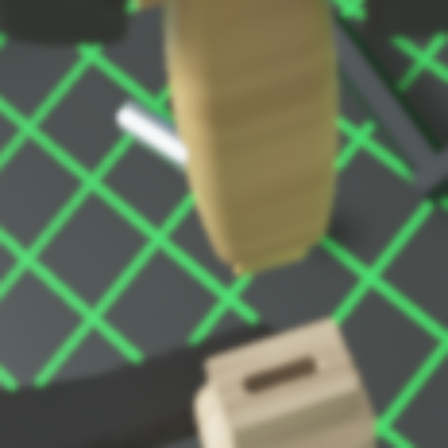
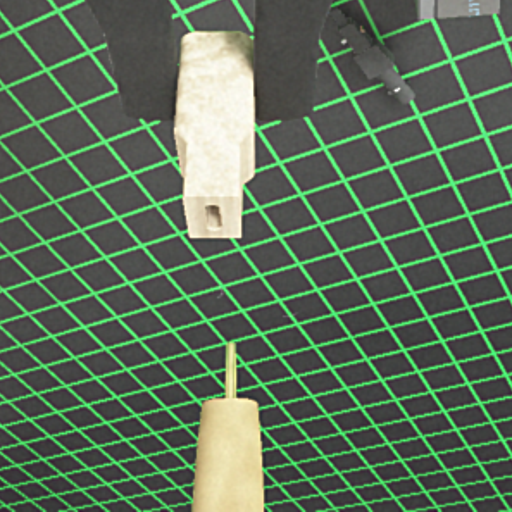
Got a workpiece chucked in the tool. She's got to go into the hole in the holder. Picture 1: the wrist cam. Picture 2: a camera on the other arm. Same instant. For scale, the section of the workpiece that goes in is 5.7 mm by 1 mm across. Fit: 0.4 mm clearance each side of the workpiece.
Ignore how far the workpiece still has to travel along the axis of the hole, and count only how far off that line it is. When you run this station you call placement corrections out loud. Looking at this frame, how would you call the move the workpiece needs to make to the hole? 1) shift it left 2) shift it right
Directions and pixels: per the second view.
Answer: 1

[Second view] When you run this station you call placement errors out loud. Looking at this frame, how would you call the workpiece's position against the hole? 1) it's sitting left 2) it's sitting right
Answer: 2
